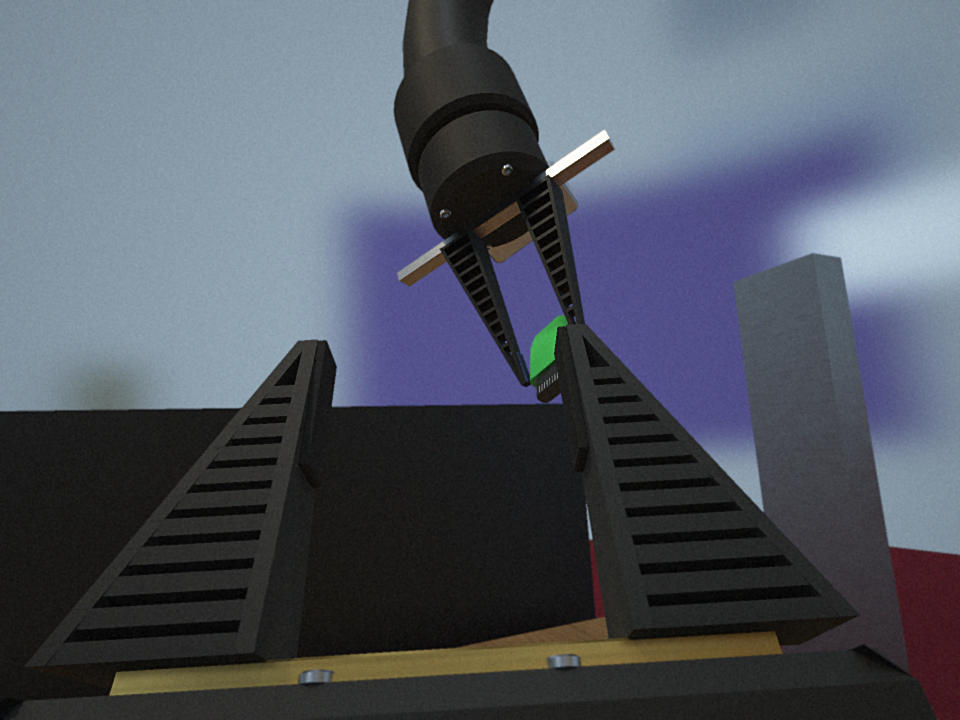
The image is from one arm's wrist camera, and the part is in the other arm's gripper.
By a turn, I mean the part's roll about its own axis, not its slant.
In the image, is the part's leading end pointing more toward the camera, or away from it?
Toward

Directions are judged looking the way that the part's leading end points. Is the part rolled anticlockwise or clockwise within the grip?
Clockwise

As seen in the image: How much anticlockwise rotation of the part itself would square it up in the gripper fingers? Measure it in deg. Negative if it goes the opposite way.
-17.0

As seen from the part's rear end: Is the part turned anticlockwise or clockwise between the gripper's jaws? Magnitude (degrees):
17.0° clockwise

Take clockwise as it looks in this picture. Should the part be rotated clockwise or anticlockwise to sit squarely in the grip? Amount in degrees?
17.0° clockwise
